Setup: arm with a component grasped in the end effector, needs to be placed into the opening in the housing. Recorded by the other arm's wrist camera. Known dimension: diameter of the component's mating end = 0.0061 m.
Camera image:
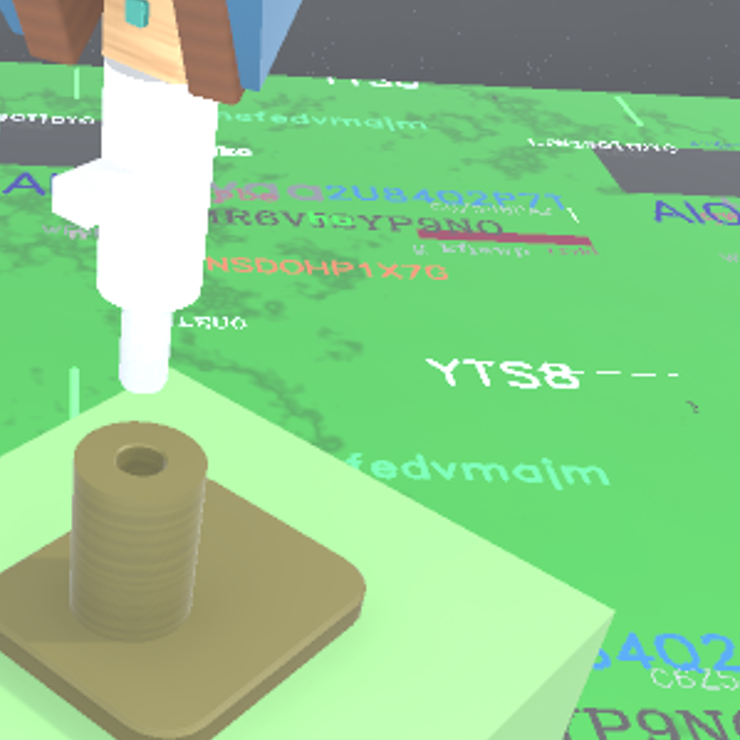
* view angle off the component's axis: 56 degrees
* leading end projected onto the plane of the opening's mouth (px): (139, 428)
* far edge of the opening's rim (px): (141, 445)
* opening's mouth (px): (140, 459)
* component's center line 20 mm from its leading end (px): (151, 237)
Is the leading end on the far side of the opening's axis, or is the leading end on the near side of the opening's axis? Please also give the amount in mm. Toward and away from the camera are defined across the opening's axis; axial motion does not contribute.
far side, 6.8 mm
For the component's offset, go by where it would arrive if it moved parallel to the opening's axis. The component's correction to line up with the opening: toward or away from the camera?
Toward
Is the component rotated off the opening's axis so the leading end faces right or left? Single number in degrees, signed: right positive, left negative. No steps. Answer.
0
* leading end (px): (142, 381)
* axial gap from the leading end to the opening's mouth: 7.1 mm
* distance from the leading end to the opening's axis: 6.8 mm
